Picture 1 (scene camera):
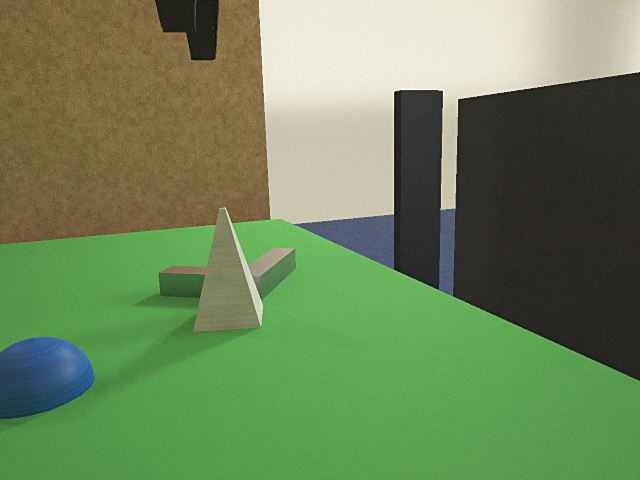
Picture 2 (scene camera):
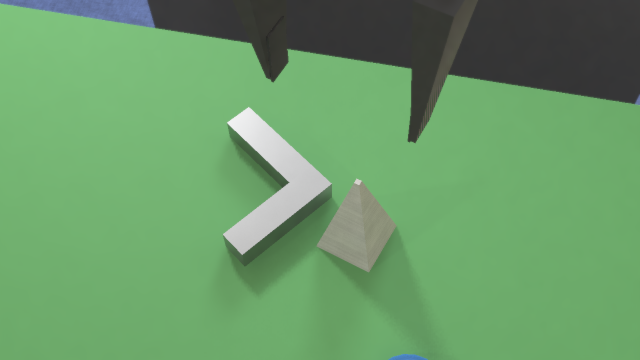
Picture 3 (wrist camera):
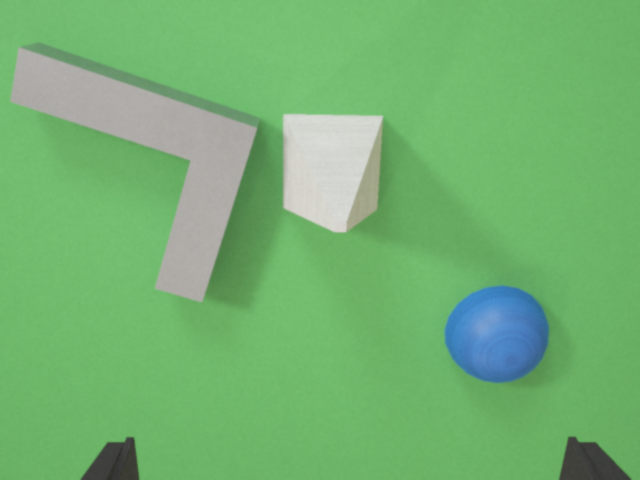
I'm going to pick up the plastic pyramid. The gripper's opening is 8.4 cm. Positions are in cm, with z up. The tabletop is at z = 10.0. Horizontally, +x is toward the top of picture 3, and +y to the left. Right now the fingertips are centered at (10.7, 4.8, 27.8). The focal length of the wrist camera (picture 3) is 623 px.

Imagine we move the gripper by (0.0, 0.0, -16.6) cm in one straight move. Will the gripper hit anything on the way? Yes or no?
Yes

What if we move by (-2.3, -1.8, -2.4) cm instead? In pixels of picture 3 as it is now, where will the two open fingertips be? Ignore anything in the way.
(247, 468) and (581, 468)

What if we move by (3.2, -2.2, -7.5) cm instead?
(268, 192) and (556, 195)
